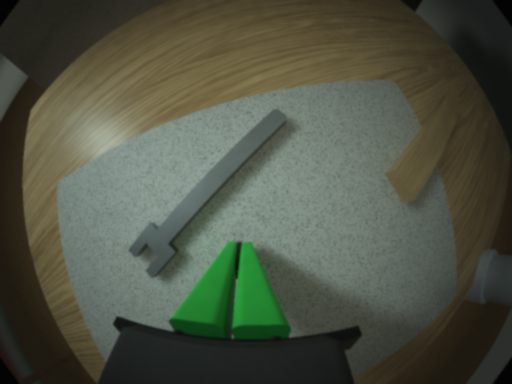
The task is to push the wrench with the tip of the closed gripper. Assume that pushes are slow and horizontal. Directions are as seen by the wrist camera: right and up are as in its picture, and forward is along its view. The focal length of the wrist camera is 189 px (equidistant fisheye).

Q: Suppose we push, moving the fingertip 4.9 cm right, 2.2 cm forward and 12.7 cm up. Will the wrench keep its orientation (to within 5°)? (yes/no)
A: yes

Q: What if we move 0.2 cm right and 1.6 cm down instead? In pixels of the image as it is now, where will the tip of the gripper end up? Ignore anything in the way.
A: (243, 269)
